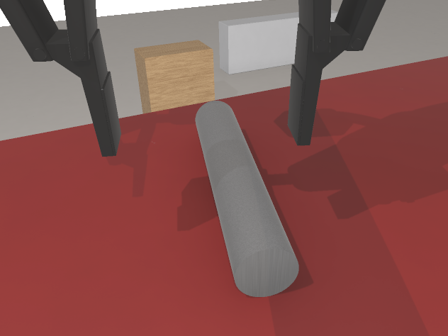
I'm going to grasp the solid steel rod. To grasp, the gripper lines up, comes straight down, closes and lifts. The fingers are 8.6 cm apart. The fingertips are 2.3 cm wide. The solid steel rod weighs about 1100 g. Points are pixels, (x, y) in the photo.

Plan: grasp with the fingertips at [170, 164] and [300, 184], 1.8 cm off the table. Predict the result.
It slips out of the fingers as they lift.
